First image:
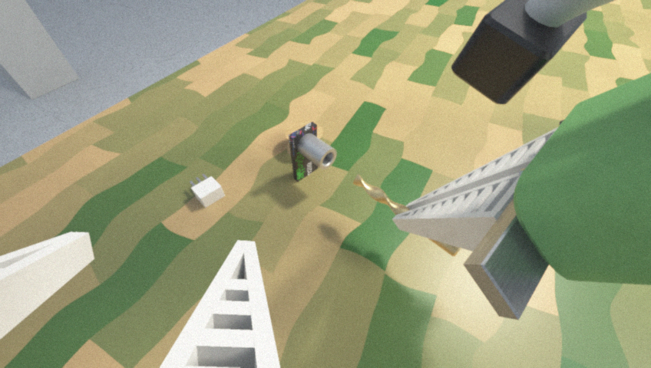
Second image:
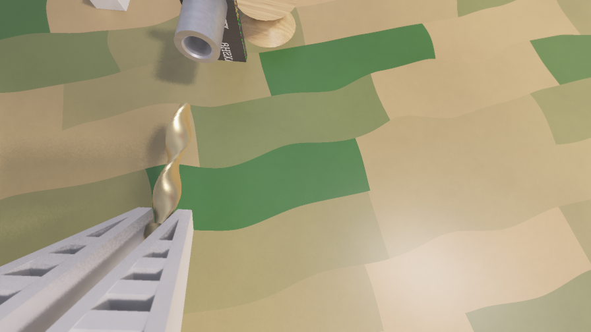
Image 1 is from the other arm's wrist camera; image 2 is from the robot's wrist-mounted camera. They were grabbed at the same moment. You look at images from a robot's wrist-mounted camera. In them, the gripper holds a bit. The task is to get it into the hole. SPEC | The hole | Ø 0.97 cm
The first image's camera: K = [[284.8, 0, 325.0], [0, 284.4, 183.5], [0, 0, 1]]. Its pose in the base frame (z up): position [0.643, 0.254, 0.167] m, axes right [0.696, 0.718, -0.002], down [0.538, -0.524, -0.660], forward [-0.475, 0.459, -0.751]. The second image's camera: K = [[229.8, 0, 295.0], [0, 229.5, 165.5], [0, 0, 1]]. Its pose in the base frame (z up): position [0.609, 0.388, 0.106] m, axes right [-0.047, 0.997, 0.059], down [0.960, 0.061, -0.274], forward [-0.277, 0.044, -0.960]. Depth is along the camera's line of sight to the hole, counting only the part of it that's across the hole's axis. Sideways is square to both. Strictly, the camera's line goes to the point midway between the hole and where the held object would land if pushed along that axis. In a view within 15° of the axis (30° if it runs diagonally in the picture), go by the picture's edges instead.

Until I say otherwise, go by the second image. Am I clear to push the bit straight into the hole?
Yes. It's lined up and straight, so slide it straight in.
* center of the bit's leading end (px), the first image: (356,178)
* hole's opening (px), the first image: (328,159)
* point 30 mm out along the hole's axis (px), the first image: (362,183)
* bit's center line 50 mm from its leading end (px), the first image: (423,227)
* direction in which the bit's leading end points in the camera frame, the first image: [-0.70, -0.54, 0.47]
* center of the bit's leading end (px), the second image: (184,107)
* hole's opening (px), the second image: (197,48)
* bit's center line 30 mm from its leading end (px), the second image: (167,193)
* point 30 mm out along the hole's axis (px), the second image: (183,120)
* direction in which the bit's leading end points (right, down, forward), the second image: [0.05, -0.96, 0.28]
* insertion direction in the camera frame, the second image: [0.05, -0.96, 0.28]
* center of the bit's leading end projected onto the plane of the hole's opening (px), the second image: (196,47)
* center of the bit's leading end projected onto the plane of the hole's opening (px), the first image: (328,159)
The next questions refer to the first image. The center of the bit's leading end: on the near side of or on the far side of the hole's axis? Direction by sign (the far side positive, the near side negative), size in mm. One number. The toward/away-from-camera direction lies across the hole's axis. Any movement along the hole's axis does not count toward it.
-0.3
